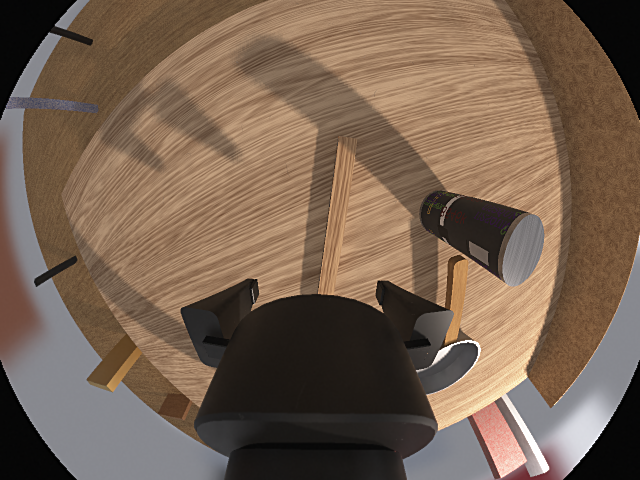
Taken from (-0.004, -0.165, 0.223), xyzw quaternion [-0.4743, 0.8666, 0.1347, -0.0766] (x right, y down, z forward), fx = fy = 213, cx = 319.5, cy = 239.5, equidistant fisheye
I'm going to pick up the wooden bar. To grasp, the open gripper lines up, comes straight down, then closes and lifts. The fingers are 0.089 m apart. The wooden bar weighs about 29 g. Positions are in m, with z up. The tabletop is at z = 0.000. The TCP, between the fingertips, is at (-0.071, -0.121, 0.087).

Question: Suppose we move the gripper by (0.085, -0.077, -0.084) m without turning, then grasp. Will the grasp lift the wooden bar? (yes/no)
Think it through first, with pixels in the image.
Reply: Open fingertips: (292, 142) and (378, 146)
Their height above the table: 0.003 m
Way in: clear.
The fingers overlap it by 0.010 m from their tips.
Width at the pads: 0.018 m
Once gripped, the pads press on it head-on.
Weight: about 29 g
Center of mass: (334, 232), 0.094 m horizontally from the middle of where it's gripped
The pads can hold that.
Answer: yes
